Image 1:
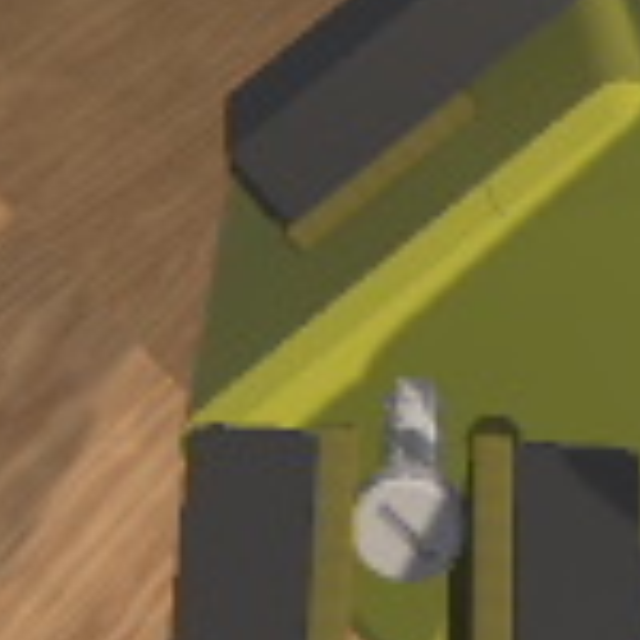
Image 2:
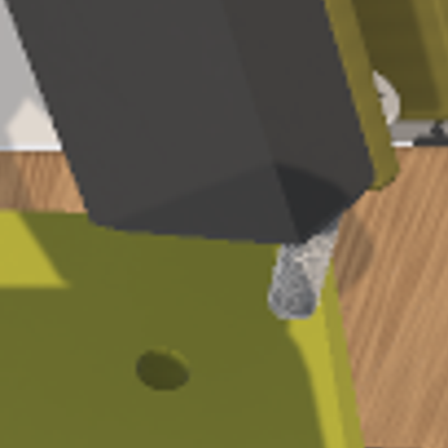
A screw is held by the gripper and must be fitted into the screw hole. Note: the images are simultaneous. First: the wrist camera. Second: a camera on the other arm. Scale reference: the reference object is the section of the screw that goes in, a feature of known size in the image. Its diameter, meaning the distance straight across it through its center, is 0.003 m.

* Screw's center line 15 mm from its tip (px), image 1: (405, 526)
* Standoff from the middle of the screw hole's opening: 5.9 mm
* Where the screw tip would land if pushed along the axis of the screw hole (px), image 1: (409, 359)
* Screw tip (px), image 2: (292, 303)
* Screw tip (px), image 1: (411, 401)
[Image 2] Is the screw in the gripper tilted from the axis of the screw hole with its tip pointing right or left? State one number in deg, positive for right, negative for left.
-1
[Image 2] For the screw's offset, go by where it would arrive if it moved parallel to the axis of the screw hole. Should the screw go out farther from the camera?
No
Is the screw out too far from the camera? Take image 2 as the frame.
Yes
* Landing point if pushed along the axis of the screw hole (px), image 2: (277, 367)
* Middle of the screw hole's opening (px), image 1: (493, 440)
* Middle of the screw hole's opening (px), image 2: (163, 369)
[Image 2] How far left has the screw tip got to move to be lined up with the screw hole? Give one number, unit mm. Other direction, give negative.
+6.9
